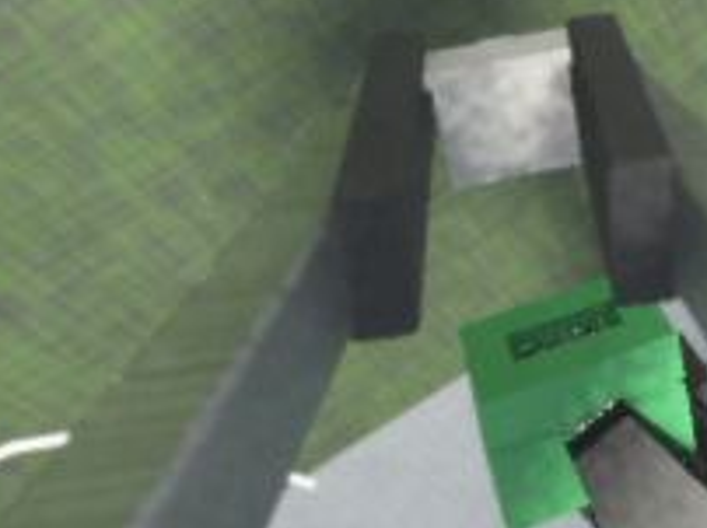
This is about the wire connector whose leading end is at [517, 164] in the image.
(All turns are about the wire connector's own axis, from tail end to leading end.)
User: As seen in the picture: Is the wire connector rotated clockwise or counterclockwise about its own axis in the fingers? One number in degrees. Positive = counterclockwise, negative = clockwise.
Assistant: 0
